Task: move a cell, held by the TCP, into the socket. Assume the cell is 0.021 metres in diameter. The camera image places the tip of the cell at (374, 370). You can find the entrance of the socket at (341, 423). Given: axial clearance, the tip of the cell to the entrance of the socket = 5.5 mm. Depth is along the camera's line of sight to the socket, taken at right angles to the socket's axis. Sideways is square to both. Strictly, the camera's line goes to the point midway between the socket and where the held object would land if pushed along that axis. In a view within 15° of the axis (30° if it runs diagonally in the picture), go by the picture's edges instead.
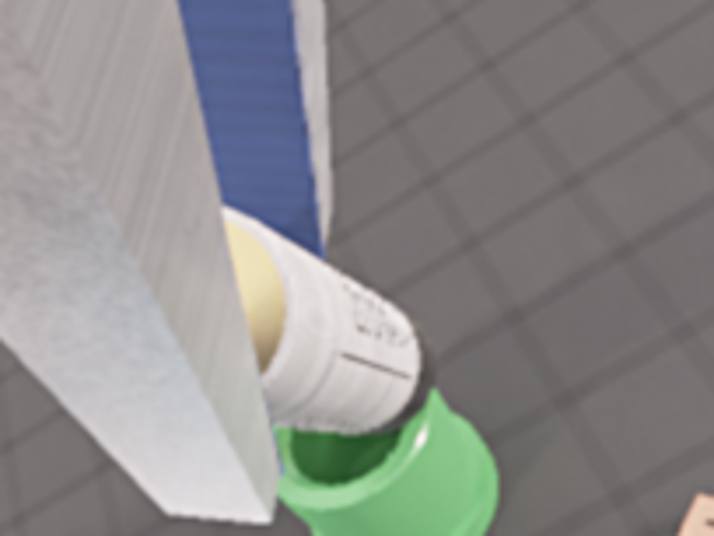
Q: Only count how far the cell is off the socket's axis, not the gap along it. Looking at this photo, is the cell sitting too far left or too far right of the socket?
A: It's sitting too far right.

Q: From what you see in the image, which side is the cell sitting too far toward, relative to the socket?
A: The right

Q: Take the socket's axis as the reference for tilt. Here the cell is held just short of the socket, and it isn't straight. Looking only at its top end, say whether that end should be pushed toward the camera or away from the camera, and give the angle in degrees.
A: Away from the camera, 31°

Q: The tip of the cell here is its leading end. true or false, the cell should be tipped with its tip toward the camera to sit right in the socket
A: true

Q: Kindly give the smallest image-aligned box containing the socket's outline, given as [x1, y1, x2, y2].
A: [284, 368, 401, 480]

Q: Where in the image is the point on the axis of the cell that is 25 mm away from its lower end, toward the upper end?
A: (330, 356)

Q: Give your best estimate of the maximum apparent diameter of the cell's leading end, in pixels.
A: 128

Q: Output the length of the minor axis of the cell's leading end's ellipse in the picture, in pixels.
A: 121

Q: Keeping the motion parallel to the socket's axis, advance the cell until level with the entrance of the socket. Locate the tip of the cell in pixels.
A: (388, 389)
